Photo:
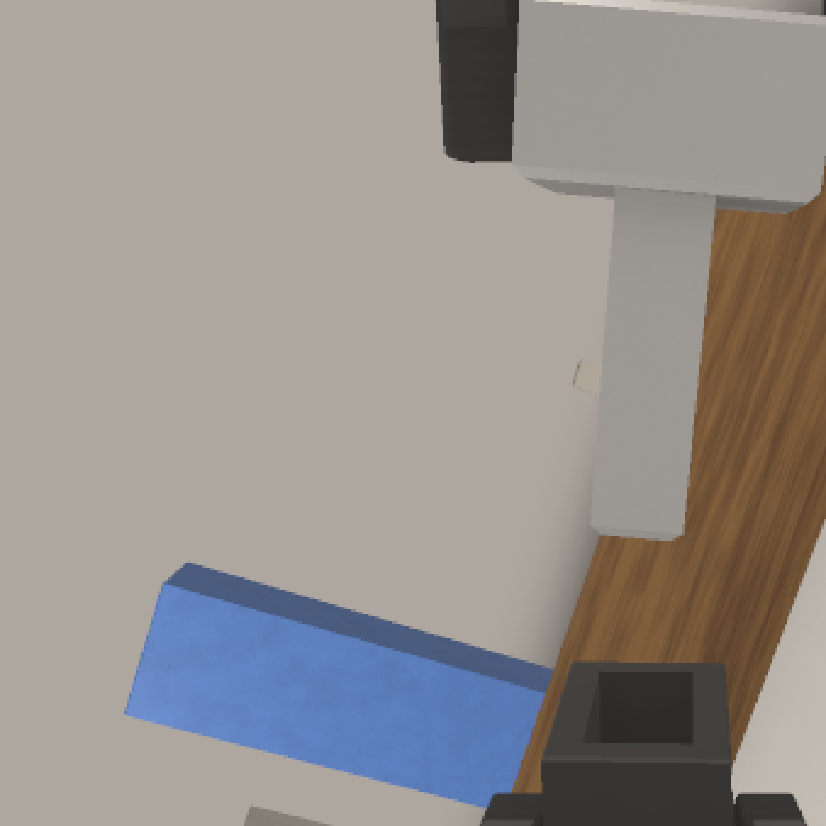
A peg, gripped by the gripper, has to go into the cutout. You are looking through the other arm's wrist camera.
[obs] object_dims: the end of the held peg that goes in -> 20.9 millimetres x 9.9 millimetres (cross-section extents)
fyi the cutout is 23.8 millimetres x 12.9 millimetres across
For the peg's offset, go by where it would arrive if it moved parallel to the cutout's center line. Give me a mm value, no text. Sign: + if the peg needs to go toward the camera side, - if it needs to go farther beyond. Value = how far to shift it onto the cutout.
-5.6
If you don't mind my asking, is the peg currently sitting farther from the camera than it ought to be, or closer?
closer
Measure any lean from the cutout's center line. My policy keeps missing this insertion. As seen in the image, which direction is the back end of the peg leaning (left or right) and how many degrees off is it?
Right, 5 degrees
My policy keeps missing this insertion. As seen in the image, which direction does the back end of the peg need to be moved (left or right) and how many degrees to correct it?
Left, 5 degrees
